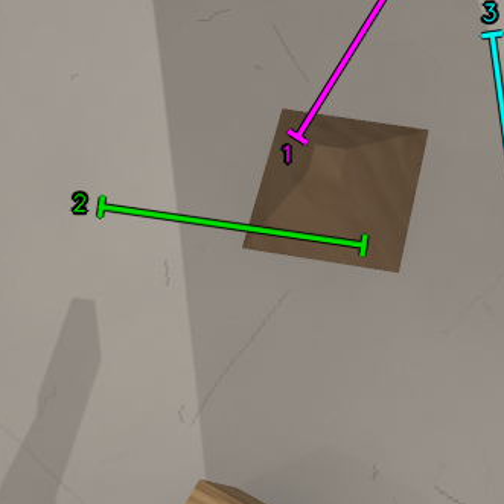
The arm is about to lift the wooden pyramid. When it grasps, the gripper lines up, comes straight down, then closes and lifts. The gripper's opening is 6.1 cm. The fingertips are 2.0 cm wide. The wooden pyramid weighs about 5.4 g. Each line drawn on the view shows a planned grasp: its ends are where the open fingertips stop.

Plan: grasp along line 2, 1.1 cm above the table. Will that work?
No.
